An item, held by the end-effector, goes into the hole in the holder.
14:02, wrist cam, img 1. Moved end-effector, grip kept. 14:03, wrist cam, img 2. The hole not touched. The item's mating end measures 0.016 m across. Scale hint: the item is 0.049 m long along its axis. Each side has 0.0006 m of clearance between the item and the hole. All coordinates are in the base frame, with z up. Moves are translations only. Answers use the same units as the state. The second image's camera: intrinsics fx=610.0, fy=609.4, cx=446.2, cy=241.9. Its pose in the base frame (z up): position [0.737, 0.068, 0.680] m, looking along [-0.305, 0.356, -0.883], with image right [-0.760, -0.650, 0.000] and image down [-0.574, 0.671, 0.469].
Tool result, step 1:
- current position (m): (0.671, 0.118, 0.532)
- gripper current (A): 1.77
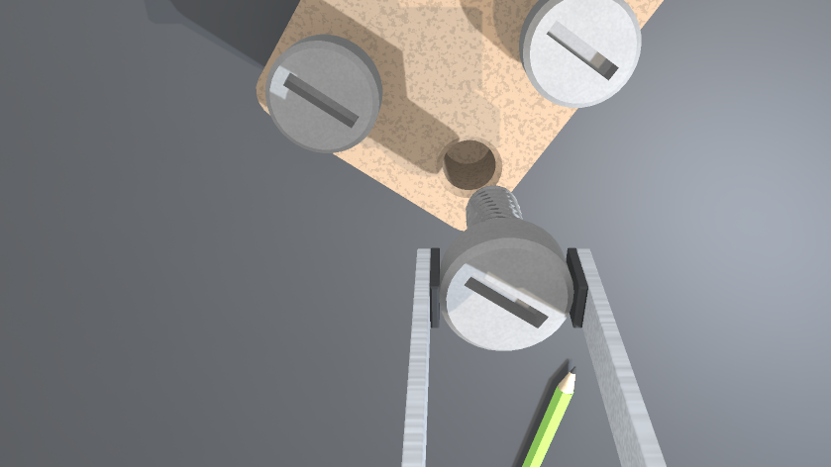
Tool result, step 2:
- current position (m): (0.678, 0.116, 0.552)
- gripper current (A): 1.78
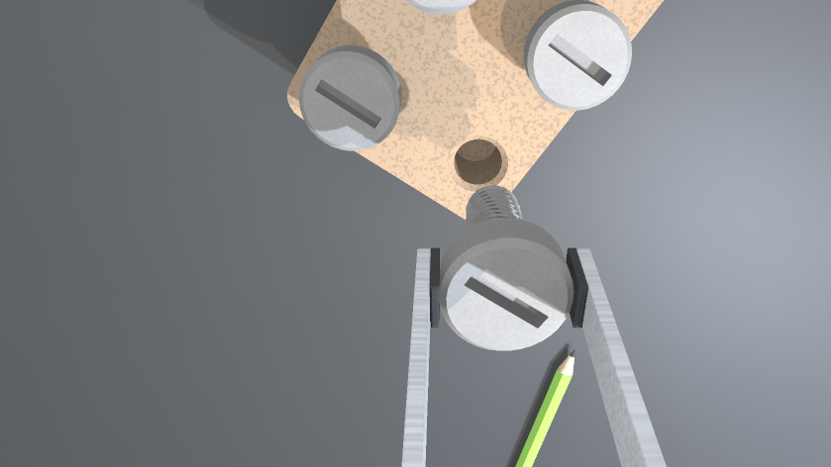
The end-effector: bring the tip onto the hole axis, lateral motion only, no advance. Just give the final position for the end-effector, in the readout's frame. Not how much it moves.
(0.679, 0.118, 0.552)

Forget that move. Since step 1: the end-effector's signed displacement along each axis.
(0.007, -0.002, 0.020)
